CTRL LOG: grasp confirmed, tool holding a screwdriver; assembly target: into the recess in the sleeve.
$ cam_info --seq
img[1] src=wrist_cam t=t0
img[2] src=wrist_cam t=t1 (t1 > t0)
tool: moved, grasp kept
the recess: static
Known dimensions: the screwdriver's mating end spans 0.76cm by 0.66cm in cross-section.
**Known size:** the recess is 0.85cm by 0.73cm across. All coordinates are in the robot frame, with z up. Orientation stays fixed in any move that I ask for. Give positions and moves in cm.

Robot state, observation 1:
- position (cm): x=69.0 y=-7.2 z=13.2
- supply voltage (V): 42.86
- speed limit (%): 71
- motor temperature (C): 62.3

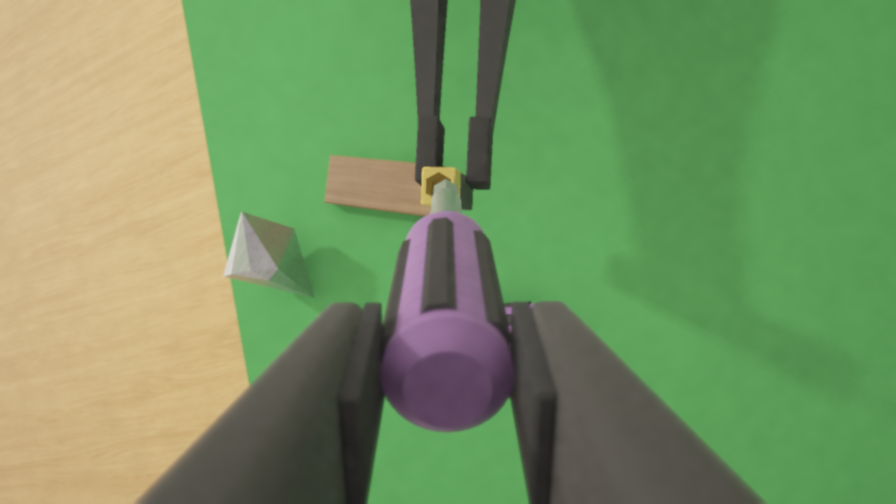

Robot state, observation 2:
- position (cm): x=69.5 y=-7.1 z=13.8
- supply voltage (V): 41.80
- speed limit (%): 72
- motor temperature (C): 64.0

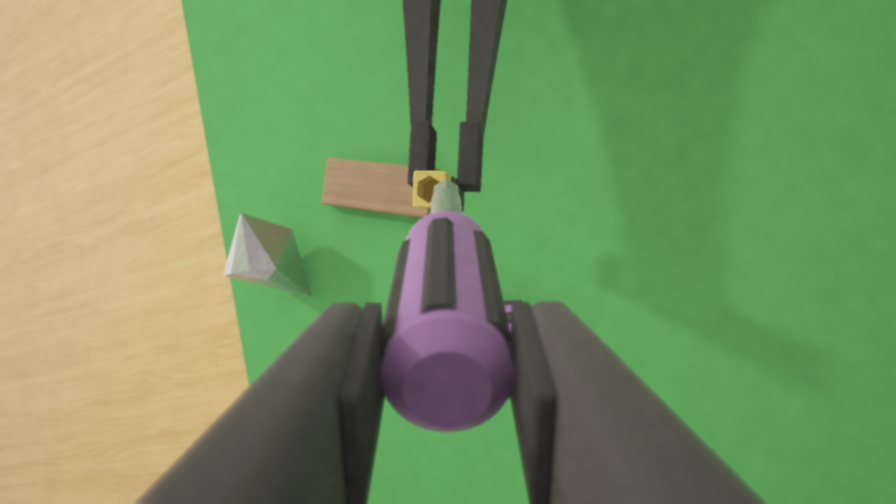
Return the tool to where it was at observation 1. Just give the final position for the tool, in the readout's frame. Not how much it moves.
x=69.0 y=-7.2 z=13.2
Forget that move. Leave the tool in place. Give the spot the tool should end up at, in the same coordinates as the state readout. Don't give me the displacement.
x=69.5 y=-7.1 z=13.8
